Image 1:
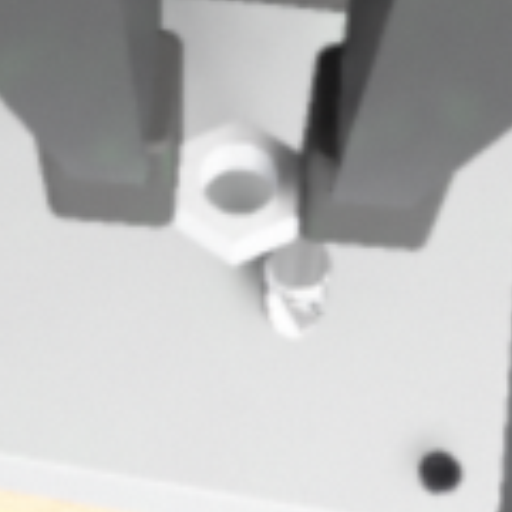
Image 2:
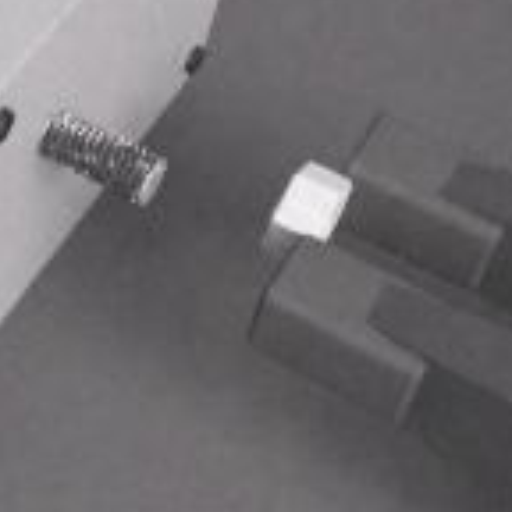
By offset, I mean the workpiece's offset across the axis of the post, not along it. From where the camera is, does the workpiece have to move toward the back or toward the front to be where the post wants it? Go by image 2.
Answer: front
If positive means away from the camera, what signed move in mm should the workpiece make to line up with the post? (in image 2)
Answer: -4 mm
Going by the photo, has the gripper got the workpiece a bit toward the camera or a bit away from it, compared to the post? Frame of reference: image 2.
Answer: A bit away from the camera, 4 mm.
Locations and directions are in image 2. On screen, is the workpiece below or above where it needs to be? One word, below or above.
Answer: above
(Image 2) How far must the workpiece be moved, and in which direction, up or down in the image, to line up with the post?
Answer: 4 mm down
